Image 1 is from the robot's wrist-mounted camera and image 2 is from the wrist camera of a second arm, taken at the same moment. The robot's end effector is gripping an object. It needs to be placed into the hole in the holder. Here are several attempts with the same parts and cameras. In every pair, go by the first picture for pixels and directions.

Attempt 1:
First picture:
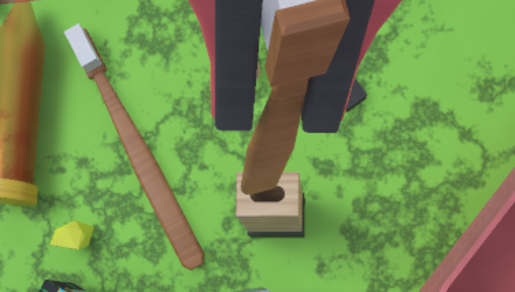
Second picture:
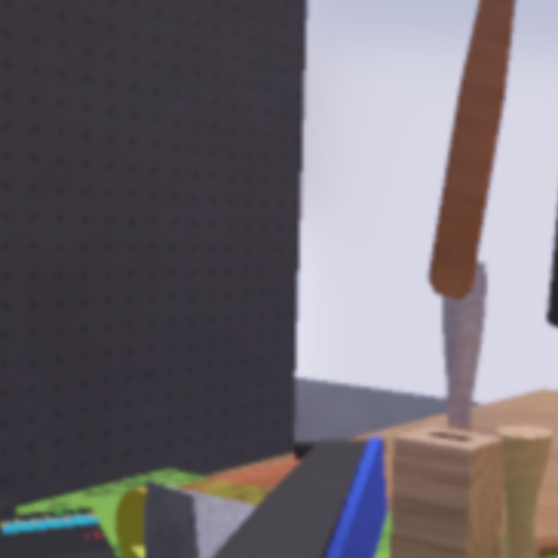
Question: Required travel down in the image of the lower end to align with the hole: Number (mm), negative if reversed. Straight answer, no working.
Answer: -4.6

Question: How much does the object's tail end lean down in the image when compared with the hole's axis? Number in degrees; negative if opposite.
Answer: 0.2
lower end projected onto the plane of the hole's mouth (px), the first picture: (267, 204)
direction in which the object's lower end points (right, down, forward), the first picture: [-0.06, -0.02, 1.00]
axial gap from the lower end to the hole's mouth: 41.8 mm

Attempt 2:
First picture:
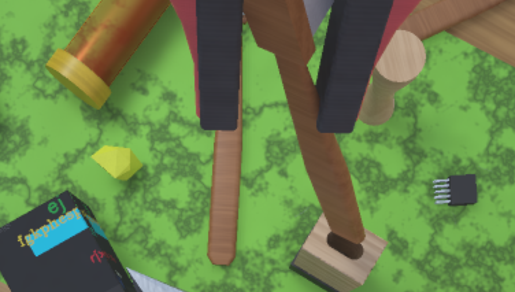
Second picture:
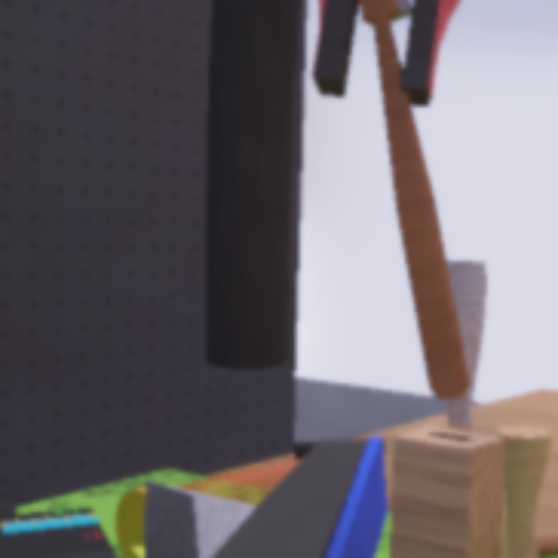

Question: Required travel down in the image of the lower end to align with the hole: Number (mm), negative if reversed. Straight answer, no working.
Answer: 2.3

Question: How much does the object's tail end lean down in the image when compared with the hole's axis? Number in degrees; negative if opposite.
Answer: -9.0
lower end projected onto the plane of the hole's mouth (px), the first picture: (344, 238)
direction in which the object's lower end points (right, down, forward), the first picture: [0.23, 0.18, 0.96]
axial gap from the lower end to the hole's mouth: 10.9 mm

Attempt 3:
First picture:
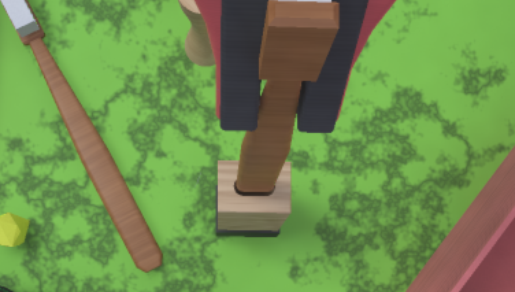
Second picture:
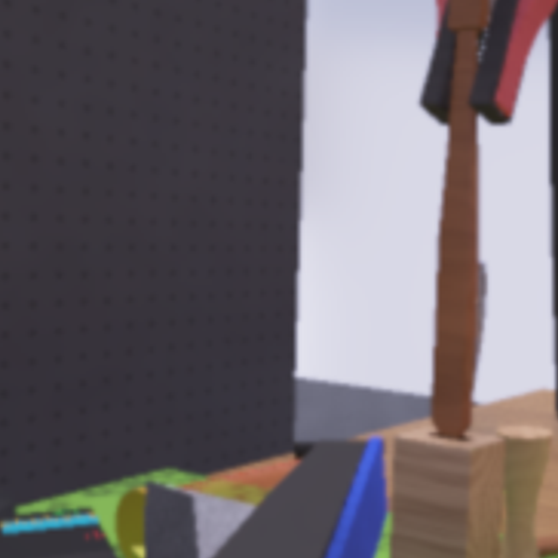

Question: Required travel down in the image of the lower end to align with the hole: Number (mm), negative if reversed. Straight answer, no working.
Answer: 0.0

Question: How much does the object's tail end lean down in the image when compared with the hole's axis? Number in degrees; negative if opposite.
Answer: 0.0
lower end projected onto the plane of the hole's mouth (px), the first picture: (254, 186)
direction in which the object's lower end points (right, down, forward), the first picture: [-0.06, -0.02, 1.00]
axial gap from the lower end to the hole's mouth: 0.7 mm
